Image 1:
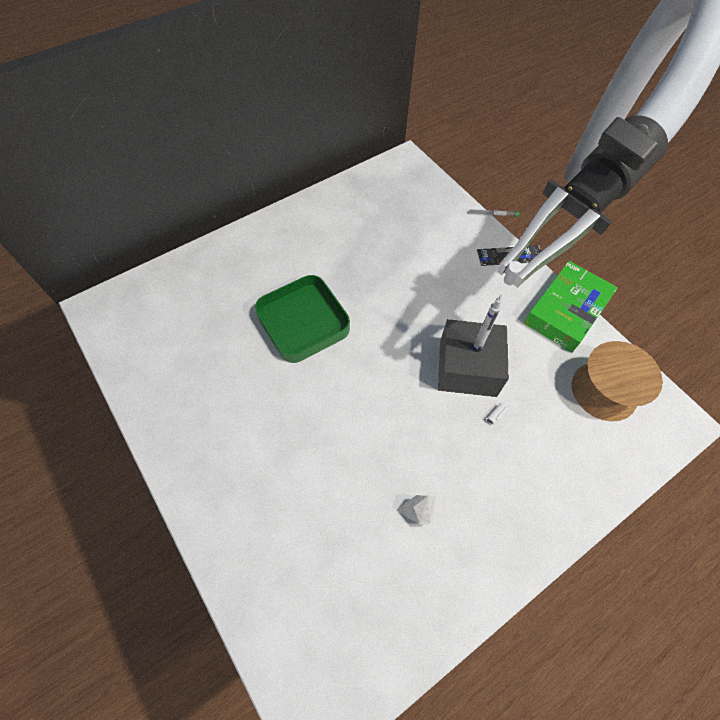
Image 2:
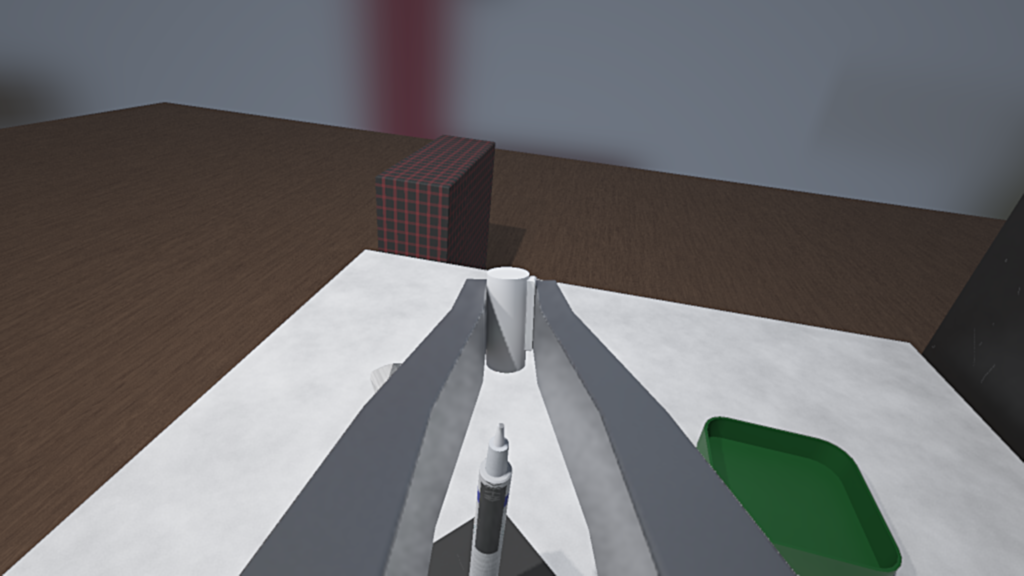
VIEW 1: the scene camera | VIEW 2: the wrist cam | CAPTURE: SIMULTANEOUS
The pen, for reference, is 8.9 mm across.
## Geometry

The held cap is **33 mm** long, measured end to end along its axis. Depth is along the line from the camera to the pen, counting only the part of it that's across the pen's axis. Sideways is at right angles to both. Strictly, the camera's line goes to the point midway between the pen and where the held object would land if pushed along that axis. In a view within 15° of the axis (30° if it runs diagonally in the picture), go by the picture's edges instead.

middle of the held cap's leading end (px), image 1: [509, 280]
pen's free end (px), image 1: [501, 295]
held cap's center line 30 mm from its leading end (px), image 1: [515, 268]
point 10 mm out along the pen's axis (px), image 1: [503, 290]
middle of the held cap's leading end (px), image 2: [505, 364]
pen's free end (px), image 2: [501, 425]
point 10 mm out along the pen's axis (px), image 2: [503, 405]
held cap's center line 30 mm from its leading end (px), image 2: [507, 282]
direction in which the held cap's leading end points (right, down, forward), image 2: [-0.03, 0.95, 0.30]
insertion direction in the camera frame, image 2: [-0.09, 0.87, 0.48]
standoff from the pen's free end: 30.2 mm
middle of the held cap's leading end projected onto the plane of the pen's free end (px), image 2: [498, 427]
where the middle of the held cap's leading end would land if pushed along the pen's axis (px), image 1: [502, 295]
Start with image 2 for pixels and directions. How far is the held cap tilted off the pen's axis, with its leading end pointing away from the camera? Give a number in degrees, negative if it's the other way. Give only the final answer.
-11
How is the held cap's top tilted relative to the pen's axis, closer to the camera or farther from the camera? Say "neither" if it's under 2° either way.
farther
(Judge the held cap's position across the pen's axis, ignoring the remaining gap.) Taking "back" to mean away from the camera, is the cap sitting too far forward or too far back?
too far forward
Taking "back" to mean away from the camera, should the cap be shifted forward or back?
back
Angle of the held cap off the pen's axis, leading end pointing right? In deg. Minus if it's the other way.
5
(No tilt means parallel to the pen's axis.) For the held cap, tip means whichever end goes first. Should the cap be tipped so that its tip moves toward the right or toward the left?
Its tip should move toward the left.
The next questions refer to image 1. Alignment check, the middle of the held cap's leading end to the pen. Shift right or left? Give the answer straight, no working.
left
